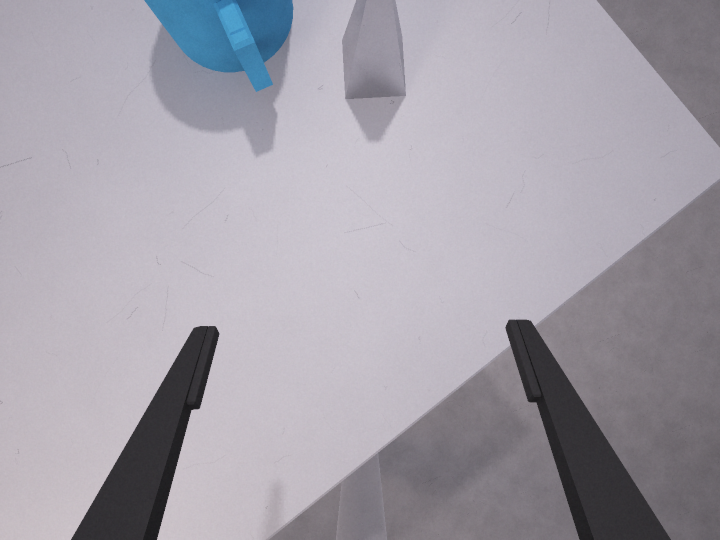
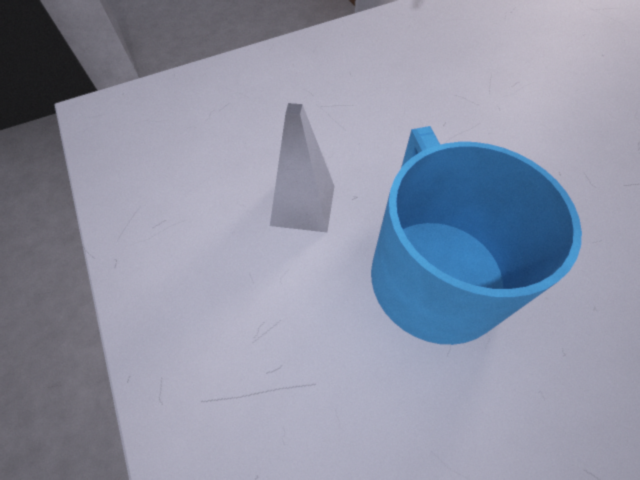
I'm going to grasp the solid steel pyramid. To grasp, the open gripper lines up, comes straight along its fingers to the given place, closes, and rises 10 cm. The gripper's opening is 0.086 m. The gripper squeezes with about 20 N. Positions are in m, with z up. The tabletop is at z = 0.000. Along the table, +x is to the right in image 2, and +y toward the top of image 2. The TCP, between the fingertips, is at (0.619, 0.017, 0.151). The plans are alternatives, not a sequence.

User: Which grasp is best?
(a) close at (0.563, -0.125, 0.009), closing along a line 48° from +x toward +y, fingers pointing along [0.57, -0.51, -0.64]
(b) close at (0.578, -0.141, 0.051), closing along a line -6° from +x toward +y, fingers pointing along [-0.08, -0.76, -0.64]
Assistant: (b)

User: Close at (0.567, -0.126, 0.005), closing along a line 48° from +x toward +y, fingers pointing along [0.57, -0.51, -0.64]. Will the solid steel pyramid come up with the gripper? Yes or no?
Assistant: No

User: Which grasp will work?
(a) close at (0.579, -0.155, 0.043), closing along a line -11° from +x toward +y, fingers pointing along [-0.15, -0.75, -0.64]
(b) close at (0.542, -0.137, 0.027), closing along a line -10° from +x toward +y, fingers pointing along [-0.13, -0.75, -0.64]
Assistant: (a)

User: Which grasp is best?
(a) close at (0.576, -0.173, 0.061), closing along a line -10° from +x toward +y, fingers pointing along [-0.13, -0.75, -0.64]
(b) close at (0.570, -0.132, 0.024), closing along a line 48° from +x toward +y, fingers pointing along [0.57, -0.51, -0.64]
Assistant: (a)

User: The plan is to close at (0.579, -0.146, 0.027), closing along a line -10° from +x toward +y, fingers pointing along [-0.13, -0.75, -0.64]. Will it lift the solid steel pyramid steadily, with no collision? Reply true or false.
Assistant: true

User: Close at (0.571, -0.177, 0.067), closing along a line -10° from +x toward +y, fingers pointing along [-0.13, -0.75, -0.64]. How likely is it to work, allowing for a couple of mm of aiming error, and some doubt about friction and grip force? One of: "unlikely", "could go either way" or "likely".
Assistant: could go either way

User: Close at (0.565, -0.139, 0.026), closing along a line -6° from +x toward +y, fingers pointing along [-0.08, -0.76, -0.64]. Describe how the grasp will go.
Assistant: It's held firmly, and lifts cleanly.

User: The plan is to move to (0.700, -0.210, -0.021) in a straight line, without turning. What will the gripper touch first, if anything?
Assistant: The mug
